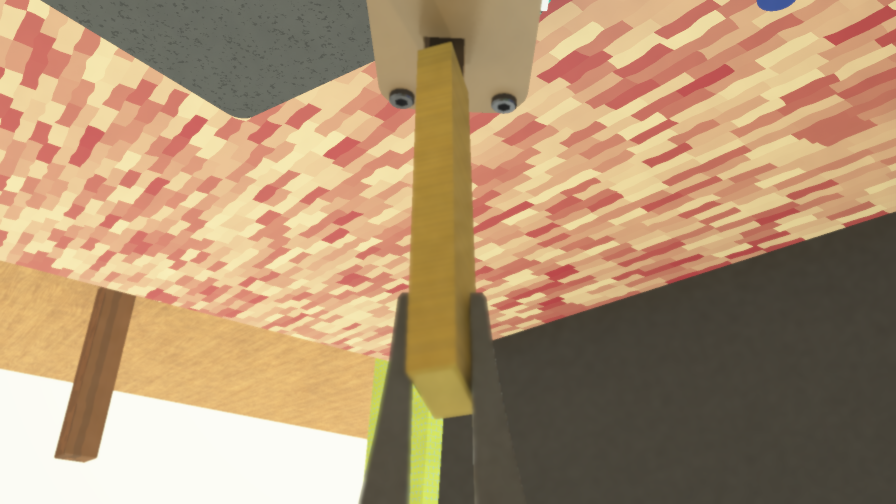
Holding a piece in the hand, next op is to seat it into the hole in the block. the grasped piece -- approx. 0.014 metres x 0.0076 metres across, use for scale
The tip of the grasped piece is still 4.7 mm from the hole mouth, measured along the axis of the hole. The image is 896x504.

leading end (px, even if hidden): [443, 70]
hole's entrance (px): [444, 60]
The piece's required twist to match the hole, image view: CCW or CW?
CW
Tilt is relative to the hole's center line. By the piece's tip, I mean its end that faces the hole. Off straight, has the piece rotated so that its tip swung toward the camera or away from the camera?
Away from the camera
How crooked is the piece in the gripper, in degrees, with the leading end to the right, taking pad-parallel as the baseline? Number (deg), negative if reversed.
0
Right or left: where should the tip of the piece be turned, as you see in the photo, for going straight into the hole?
right
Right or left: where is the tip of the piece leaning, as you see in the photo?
left
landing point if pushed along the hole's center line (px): [445, 53]
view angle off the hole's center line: 52 degrees
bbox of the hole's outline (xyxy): [424, 37, 464, 81]
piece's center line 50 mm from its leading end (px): [444, 236]
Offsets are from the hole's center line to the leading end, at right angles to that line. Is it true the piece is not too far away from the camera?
Yes
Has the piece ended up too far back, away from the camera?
No
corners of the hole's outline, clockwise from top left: [424, 37], [464, 39], [463, 81], [426, 79]
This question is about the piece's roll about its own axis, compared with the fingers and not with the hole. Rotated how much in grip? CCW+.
+17°
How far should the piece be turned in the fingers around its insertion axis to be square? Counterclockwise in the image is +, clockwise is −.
-17°
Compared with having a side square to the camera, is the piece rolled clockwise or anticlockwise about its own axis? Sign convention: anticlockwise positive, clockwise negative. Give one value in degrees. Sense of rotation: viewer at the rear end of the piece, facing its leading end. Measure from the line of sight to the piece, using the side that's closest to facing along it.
+16
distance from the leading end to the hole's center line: 0.0023 m
